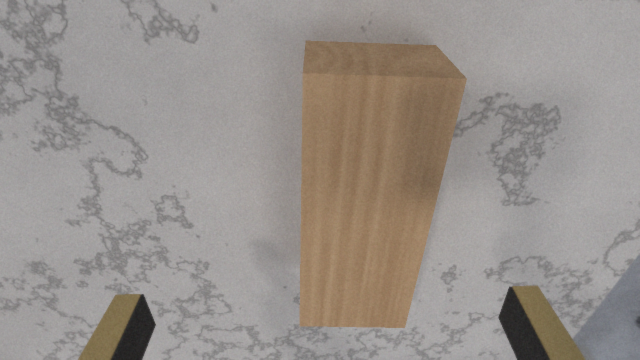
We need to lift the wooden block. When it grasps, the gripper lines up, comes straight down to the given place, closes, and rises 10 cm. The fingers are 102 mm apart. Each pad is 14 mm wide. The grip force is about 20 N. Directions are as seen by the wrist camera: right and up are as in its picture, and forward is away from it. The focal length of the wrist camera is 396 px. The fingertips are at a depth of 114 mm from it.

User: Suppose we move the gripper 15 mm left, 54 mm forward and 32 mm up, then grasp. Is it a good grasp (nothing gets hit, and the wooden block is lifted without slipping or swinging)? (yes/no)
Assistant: no

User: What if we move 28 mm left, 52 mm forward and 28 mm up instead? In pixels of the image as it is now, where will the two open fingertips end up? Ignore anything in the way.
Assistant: (136, 203) and (378, 197)

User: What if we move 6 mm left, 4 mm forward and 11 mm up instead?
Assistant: (137, 269) and (477, 262)
